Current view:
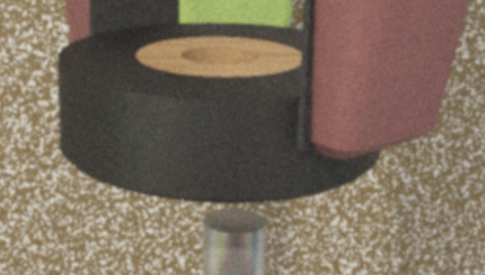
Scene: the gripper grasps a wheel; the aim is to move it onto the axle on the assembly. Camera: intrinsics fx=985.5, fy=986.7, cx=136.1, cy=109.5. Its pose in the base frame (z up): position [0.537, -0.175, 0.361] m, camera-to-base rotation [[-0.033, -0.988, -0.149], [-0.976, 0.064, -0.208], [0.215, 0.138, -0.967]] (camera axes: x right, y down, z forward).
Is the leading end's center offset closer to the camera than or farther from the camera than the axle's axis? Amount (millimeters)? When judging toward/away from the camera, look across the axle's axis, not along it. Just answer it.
1.4 mm farther
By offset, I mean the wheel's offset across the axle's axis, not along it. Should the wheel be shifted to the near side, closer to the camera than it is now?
Yes
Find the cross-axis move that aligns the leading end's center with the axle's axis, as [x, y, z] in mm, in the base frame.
[-0.3, -2.1, 2.1]
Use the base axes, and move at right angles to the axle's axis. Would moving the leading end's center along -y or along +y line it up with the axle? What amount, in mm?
2.1 mm -y
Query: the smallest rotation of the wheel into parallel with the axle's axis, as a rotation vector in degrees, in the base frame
[0, 0, 0]
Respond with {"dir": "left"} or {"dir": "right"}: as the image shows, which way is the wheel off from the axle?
{"dir": "left"}
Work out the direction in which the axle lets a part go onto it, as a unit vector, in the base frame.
[-0.99, 0.00, -0.15]
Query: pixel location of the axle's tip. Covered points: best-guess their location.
[234, 220]
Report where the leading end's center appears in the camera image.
[217, 145]
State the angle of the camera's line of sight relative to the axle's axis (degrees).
67
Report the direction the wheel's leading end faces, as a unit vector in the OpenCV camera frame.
[0.00, 0.96, 0.29]
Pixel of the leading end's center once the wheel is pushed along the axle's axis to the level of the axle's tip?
[216, 215]
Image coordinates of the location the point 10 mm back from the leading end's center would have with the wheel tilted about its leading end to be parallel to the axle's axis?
[219, 74]
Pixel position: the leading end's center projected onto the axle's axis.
[237, 149]
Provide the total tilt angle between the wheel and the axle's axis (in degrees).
0
